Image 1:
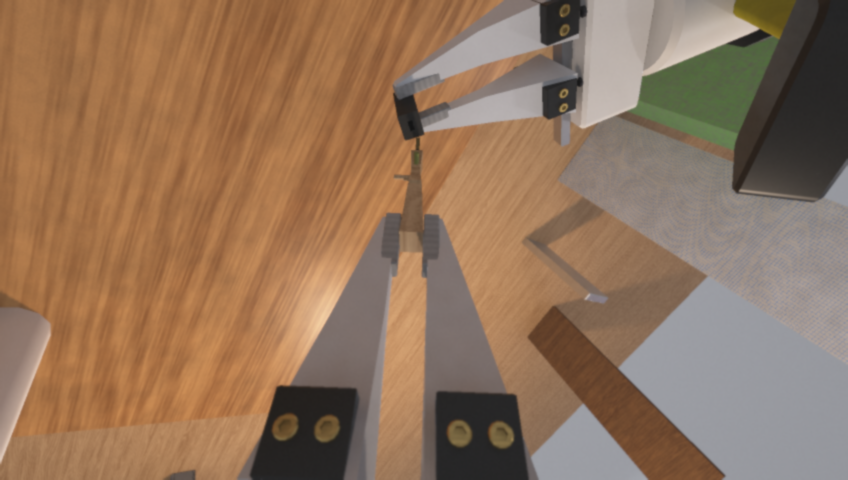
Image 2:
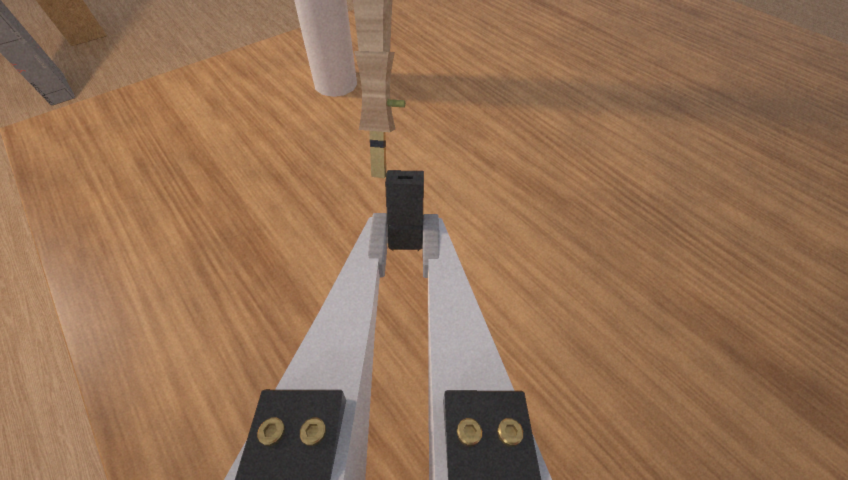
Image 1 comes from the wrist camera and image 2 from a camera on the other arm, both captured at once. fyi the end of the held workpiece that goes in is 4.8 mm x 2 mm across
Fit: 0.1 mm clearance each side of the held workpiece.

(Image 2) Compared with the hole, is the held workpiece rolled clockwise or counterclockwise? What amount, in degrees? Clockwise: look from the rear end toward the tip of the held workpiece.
Clockwise, 16°

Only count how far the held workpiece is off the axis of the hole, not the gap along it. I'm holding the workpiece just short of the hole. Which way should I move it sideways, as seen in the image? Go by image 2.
Right.

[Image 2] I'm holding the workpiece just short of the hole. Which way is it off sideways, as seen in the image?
Left.

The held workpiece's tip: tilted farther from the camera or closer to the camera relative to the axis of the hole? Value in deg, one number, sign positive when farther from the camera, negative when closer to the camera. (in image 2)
-9

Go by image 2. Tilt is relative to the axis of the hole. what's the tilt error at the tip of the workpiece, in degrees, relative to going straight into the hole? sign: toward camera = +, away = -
+9°

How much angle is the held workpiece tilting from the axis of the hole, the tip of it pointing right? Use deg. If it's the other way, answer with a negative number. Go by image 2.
-1
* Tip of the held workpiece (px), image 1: (418, 141)
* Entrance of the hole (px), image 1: (411, 126)
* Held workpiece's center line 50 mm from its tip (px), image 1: (413, 208)
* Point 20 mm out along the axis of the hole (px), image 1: (416, 147)
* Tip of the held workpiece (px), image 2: (378, 176)
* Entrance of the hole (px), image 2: (405, 177)
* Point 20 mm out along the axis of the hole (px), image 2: (404, 119)
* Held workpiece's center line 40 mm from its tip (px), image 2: (374, 44)
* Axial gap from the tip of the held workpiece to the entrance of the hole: 0.04 cm
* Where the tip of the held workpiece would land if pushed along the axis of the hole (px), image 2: (379, 177)
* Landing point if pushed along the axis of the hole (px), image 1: (418, 141)
